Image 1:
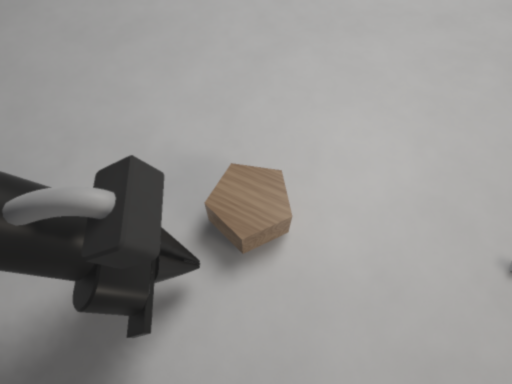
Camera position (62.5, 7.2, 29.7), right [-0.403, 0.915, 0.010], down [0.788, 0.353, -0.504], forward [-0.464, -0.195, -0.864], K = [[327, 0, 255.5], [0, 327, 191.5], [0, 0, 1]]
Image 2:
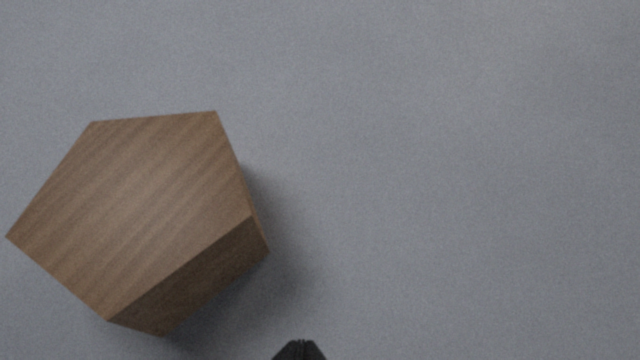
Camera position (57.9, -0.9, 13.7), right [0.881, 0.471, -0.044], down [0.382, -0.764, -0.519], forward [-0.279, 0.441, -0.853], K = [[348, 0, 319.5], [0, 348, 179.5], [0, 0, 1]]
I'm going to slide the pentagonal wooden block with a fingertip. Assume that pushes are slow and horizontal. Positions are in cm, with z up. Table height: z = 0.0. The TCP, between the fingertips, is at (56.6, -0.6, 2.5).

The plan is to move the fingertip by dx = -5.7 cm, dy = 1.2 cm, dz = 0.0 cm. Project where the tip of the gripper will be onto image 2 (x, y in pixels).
(178, 235)

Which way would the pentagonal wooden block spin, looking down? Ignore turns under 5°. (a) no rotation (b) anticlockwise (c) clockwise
a
